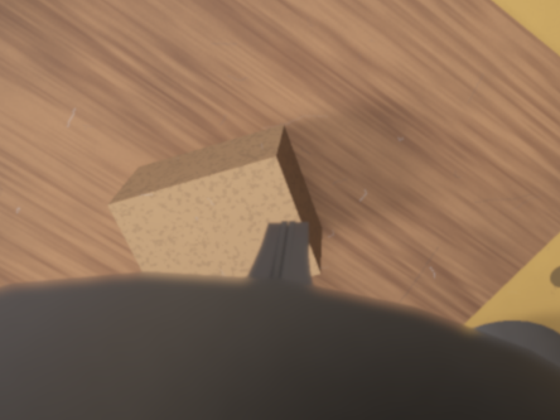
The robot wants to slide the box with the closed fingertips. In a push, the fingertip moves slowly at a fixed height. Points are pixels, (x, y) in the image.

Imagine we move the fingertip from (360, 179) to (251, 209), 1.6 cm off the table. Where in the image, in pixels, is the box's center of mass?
(225, 217)

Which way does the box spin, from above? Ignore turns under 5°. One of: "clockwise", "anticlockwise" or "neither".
neither
